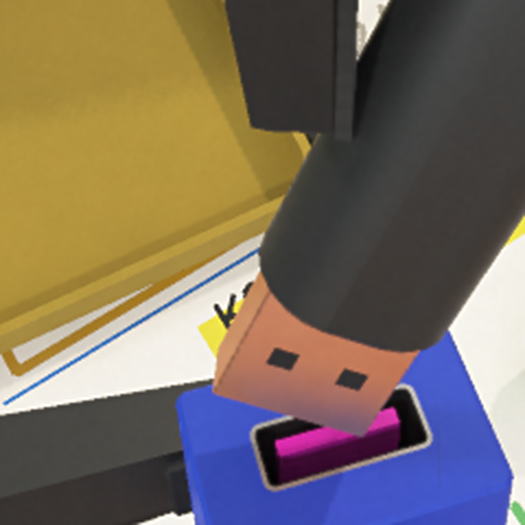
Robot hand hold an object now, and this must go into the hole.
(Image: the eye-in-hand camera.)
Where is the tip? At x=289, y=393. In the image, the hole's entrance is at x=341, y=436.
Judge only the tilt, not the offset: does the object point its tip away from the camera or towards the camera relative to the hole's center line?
Towards

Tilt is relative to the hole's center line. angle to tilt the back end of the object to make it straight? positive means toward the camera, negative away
+6.1°

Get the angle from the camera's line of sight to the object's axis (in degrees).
43.8

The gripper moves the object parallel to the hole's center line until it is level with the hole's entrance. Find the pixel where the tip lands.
x=291, y=424

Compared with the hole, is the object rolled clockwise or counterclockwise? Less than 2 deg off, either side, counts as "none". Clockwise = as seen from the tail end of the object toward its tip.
Clockwise

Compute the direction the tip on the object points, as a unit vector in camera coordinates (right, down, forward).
[-0.39, 0.76, 0.51]

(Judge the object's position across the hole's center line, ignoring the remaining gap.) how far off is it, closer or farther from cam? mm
farther, 1.2 mm

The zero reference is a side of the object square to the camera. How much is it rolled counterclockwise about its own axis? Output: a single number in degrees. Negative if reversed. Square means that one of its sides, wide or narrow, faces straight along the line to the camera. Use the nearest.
+21.3

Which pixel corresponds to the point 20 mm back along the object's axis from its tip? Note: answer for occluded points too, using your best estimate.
x=399, y=210

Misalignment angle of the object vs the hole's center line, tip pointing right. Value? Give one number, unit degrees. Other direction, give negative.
-23.5

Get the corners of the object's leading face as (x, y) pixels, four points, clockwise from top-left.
x=216, y=347, x=363, y=391, x=363, y=439, x=210, y=395

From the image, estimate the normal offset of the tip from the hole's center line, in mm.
4.0
